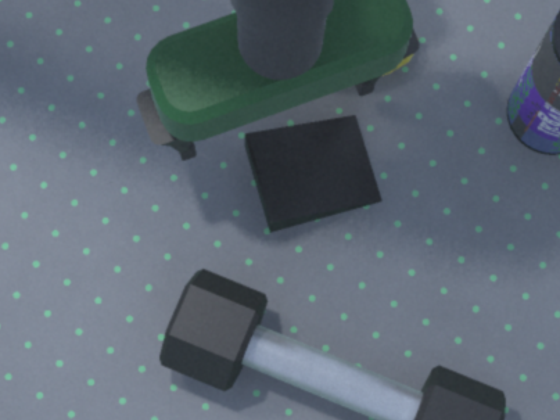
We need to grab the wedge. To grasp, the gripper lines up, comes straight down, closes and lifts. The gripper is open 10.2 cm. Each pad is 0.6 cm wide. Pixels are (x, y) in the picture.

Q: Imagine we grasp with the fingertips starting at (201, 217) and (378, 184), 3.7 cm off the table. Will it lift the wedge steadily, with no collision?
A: No
